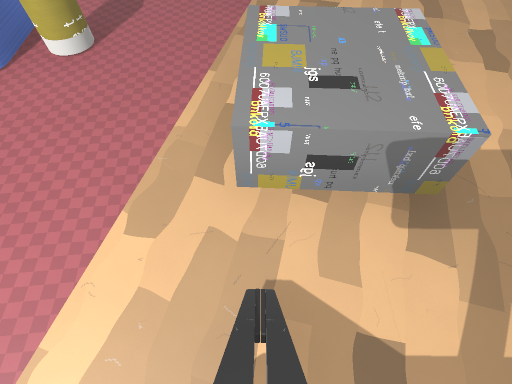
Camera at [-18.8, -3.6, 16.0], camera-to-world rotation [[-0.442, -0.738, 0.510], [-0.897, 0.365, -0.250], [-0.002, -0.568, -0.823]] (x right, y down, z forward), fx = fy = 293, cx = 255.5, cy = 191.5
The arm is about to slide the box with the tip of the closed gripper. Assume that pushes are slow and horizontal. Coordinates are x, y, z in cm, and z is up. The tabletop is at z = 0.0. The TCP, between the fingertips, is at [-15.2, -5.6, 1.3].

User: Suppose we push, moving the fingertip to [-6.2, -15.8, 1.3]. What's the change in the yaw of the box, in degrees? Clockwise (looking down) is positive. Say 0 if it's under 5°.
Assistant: 0
